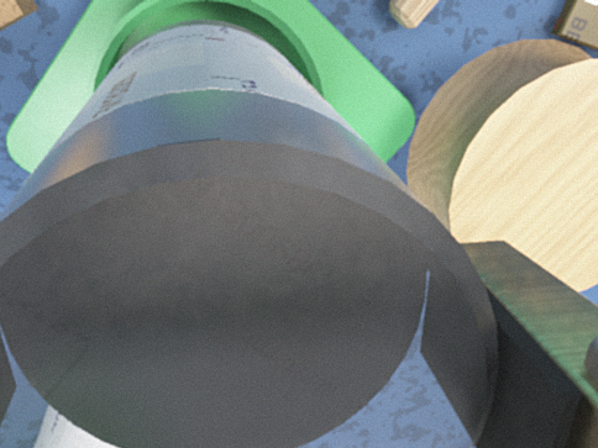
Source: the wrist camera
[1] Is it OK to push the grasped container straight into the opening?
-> Yes. It's lined up and straight, so slide it straight in.
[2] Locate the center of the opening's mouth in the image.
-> [211, 121]
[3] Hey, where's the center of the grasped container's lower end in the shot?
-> [206, 132]
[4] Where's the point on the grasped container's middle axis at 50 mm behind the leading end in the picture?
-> [212, 205]
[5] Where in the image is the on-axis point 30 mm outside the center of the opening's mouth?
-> [215, 152]
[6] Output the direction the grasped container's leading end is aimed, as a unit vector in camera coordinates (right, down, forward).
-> [-0.12, -0.49, 0.86]
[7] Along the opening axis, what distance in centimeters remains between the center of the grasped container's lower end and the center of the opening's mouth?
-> Can't tell exactly from nearly end-on: about 0.60 to 2.30 cm. A side view would help.
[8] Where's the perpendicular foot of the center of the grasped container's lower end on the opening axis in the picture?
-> [212, 132]
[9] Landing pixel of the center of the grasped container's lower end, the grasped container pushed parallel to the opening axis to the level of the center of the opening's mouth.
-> [205, 121]
